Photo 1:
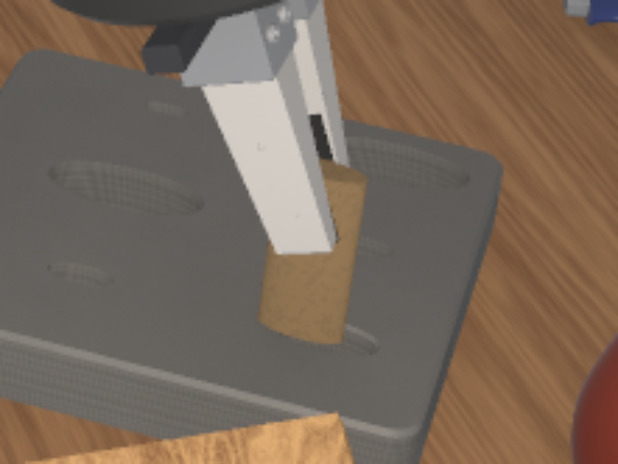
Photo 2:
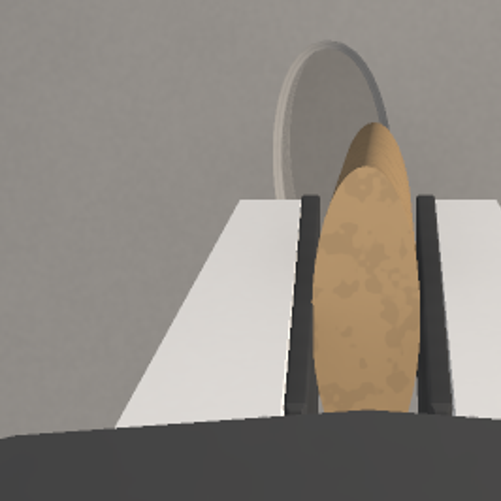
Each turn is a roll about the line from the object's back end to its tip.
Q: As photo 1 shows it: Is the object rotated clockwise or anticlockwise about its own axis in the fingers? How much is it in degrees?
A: 0°
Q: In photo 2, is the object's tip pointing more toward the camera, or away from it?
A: away
